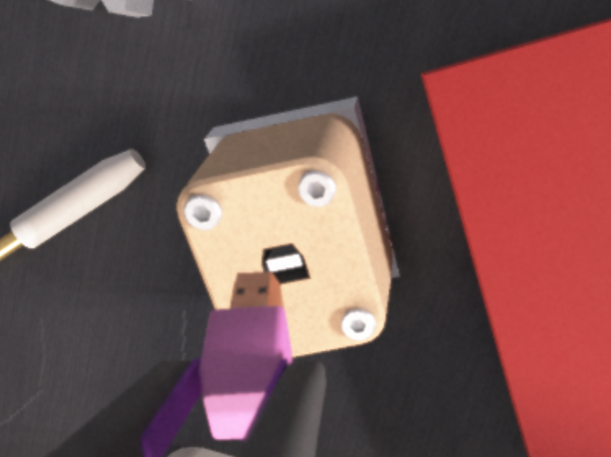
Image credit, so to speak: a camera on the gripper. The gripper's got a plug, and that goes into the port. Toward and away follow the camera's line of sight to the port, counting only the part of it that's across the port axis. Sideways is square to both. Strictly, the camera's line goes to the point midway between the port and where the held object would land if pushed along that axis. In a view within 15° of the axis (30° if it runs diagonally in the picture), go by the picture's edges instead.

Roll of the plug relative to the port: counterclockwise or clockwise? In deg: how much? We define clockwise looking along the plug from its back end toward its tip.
11° clockwise

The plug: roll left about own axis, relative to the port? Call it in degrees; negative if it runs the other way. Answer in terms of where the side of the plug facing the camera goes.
-11

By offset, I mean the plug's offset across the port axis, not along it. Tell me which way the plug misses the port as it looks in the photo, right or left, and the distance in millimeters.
Left, 3 millimeters

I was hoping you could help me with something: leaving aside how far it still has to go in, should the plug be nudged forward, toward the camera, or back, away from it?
back

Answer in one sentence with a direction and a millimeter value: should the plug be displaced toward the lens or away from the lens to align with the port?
It should be displaced 5 mm away from the lens.

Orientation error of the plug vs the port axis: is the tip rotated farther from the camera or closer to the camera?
closer
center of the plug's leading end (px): (257, 289)
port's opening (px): (283, 264)
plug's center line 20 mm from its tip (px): (248, 363)
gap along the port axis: 24 mm
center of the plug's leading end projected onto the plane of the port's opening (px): (279, 237)
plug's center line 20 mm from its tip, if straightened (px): (233, 344)
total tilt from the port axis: 11°
